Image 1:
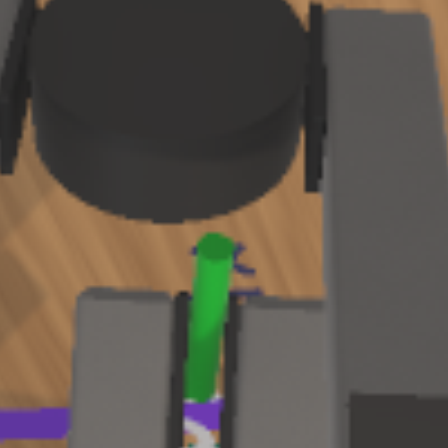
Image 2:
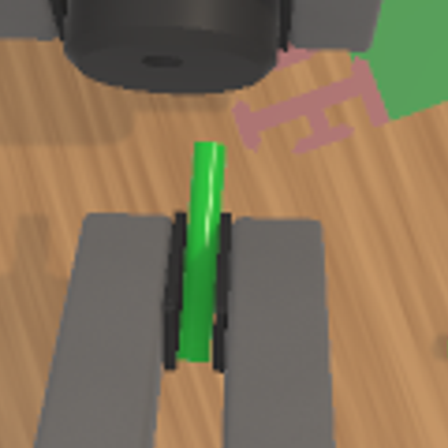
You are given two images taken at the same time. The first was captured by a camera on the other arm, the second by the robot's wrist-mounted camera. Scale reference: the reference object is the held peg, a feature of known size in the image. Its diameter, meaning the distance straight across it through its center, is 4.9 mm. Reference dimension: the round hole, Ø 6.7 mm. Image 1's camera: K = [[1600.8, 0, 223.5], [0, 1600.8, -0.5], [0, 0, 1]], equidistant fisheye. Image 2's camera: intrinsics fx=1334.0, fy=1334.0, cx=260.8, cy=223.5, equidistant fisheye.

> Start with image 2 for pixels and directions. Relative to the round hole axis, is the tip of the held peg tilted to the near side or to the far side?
Near side
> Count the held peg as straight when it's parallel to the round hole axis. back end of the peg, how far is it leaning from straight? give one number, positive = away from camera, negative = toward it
+2°
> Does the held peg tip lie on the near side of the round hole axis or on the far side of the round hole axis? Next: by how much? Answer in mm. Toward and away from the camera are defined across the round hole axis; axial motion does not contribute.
Near side, 1.7 mm
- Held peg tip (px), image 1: [215, 246]
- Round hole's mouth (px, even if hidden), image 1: [156, 166]
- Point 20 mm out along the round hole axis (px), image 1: [154, 270]
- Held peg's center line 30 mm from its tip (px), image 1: [200, 378]
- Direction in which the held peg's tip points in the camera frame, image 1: [0.08, -0.75, -0.66]
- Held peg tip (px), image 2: [210, 144]
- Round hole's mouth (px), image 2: [162, 61]
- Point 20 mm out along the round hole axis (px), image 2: [155, 189]
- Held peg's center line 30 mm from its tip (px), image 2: [194, 343]
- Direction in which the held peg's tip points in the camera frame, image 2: [0.07, -0.99, 0.12]
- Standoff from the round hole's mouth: 13.1 mm
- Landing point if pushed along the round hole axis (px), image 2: [214, 61]
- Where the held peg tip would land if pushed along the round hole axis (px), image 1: [220, 176]
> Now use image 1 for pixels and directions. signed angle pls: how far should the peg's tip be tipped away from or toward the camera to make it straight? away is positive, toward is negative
+2°
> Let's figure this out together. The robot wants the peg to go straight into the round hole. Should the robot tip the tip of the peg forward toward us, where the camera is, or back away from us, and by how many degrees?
Back away from us, 2 degrees.
